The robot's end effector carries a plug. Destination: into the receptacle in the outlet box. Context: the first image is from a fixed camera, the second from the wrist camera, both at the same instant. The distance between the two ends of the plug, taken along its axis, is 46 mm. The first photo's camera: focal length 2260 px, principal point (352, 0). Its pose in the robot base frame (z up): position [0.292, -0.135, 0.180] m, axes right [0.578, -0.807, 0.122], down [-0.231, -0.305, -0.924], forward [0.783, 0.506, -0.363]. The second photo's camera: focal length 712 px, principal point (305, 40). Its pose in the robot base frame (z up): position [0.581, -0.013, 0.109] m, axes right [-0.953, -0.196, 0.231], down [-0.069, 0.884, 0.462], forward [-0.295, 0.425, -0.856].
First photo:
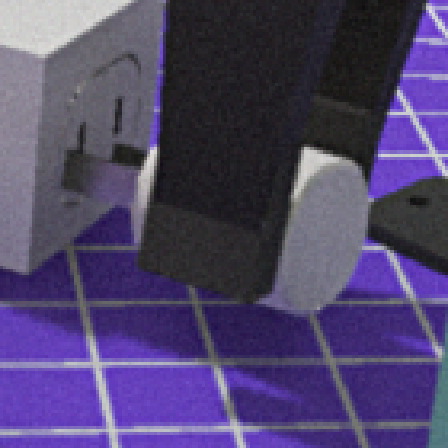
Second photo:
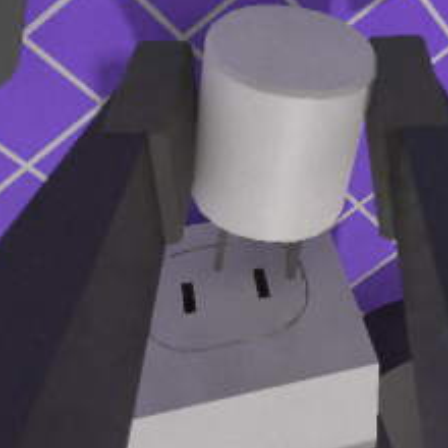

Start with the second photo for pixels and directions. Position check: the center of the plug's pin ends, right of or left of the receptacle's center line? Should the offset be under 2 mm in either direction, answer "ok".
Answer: Right
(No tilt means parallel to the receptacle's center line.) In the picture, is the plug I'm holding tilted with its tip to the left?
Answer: Yes
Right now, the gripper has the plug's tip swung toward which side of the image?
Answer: Left
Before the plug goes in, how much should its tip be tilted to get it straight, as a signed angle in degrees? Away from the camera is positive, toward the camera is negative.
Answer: -4°
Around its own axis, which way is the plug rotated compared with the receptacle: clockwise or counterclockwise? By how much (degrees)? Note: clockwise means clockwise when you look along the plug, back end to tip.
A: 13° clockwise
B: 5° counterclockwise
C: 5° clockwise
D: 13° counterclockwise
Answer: A
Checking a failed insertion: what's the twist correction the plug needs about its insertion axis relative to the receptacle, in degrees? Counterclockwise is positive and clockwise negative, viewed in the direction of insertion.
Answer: 13°
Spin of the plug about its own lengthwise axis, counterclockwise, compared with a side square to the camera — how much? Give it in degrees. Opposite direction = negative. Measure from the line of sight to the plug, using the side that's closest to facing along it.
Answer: 4
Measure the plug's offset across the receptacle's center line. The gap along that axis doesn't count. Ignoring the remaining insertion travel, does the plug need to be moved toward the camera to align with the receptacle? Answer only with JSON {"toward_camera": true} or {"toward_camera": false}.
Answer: {"toward_camera": true}
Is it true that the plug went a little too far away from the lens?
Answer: Yes
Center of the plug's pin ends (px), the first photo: (89, 163)
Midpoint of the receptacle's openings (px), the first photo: (99, 129)
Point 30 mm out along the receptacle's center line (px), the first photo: (264, 178)
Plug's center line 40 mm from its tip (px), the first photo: (293, 228)
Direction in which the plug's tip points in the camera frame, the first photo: [-0.85, -0.21, 0.49]
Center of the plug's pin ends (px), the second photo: (254, 262)
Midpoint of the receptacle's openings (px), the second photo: (225, 290)
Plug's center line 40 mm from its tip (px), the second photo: (287, 79)
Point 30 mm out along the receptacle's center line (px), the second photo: (209, 151)
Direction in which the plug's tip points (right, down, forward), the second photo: [-0.16, 0.85, 0.51]
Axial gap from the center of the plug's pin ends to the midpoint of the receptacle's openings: 0.0015 m
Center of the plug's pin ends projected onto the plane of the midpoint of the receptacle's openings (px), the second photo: (255, 268)
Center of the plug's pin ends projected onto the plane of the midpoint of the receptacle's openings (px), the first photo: (80, 161)
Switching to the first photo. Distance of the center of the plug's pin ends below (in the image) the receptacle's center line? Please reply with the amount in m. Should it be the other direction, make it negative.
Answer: 0.0059
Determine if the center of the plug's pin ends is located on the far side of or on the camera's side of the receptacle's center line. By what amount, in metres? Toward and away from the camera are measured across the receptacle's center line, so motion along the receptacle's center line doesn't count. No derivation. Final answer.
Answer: Camera's side, 0.0035 m
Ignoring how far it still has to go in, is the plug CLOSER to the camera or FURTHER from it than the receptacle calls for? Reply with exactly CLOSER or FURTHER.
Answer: CLOSER
